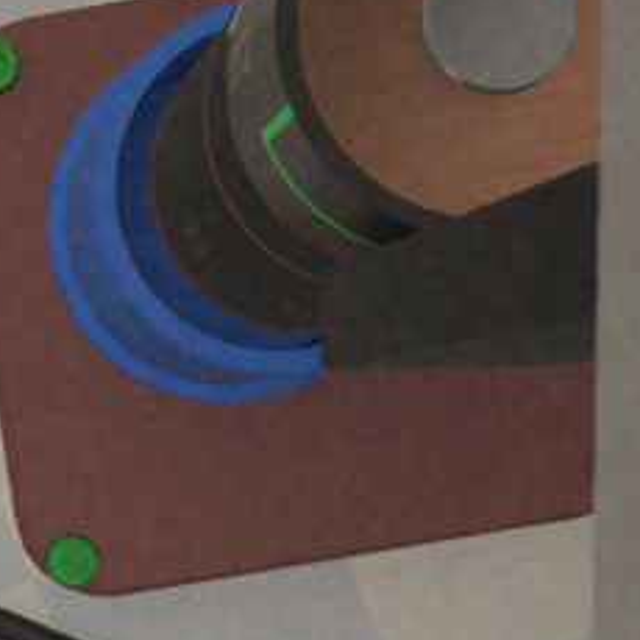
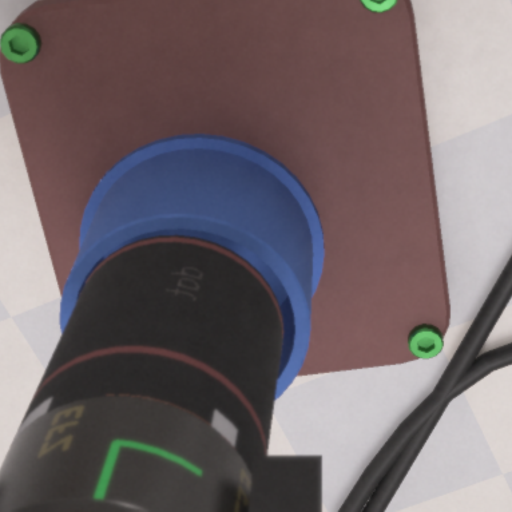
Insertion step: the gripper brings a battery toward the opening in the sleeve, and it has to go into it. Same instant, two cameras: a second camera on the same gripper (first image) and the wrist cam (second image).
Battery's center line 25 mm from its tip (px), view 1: (365, 126)
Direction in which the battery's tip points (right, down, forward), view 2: [0.04, -0.39, 0.92]
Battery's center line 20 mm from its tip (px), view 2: (159, 400)
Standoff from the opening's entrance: 2.4 mm
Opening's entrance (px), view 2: (184, 327)
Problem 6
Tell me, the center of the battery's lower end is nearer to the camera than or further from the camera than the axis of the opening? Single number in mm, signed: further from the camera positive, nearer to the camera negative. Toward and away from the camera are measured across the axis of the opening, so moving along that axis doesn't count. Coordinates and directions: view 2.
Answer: -1.7
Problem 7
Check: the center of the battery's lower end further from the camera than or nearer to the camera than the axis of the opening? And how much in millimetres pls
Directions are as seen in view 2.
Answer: 1.7 mm nearer
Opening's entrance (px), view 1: (280, 185)
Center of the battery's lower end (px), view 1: (302, 178)
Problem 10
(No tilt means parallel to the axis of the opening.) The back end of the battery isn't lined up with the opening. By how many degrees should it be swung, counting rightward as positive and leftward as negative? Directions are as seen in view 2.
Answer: +2°
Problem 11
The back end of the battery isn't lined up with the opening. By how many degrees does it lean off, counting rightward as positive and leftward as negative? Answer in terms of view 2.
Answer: -2°
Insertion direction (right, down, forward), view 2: [0.01, -0.39, 0.92]
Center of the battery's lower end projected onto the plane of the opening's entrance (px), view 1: (297, 181)
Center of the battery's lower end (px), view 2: (180, 325)
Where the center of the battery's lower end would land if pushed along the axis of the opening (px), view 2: (182, 317)
